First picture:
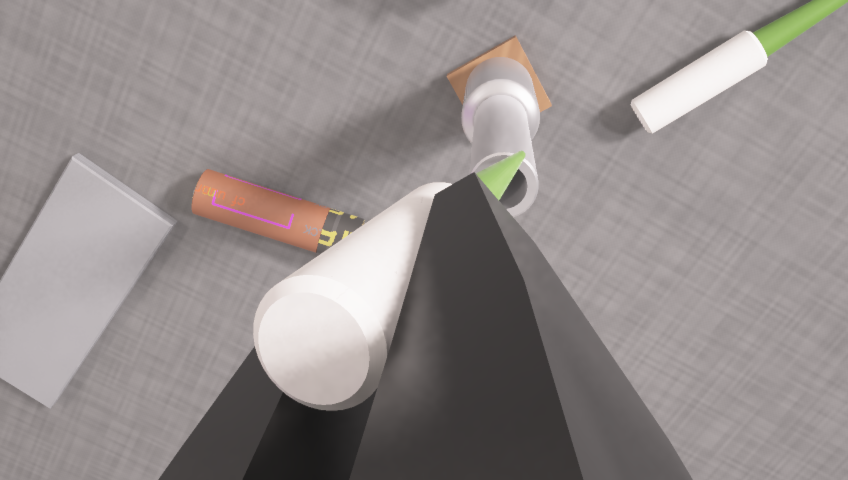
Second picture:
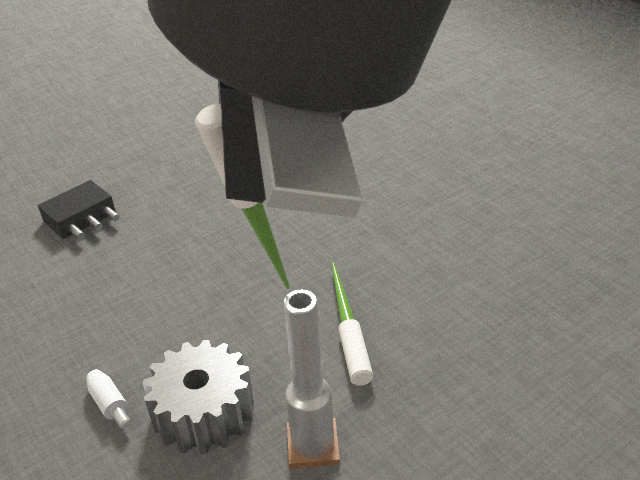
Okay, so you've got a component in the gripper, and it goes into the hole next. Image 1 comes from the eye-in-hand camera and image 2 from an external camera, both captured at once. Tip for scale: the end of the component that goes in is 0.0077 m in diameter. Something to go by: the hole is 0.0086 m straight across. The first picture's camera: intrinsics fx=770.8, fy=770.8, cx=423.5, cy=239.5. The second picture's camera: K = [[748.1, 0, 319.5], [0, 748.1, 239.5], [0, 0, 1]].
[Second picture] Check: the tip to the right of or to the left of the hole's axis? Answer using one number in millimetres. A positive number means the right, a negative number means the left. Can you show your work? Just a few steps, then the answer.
Tip at [287, 287], hole at [300, 300]
Gap along the axis ≈ 1.8 mm
Pushed straight in, it lands at [288, 291]
Its miss has a component of 11.0 px to the left
Scale that way ≈ 2.7 px/mm
Offset = 11.0 / 2.7 = 4.1 mm
So: -4.1
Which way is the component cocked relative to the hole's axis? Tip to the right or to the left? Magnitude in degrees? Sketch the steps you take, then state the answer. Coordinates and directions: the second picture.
Tip at [287, 287]
50 mm back along its center line: [247, 195]
If it were straight, that would be at [276, 176]
The difference has a component of 30.3 px to the left
At about 3.08 px/mm, that's 30.3 / 3.08 = 9.8 mm
Its tail end leans asin(9.8 / 50) = 11° that way, so its tip points to the right
So: right, 11 degrees
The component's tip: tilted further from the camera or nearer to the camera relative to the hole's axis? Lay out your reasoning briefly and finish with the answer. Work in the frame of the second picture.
If it were straight, the component would be seen about 47° from end-on
It's seen about 40° from end-on
Its tail end leans 47 - 40 = 7° nearer to the camera, so its tip points further from the camera
So: further
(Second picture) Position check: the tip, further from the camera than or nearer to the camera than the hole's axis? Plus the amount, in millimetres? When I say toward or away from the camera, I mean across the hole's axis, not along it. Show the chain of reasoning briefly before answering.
The second picture: tip at [287, 287], hole at [300, 300]
The first picture: tip at [521, 154], hole at [503, 186]
Let g be the gap along the axis, d the offset away from the second picture's camera, and s the offset to the right in the second picture
s ≈ -4.1 mm
In the second picture it looks 5.3 mm out along the axis: 0.72 g + 0.7 d + 0.01 s = 5.3
In the first picture it looks 3.3 mm across the axis (right is positive): 0.89 d + 0.45 s = 3.3
Solving: g = 1.8 mm, d = 5.8 mm
So: further, 5.8 mm
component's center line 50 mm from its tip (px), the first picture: [441, 229]
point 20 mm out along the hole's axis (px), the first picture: [505, 227]
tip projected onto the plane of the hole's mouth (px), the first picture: [520, 152]
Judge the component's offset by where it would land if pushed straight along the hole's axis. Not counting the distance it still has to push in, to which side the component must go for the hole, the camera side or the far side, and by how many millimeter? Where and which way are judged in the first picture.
To the far side, 6.1 mm.
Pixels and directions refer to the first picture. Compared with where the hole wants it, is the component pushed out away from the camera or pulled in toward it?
Pulled in
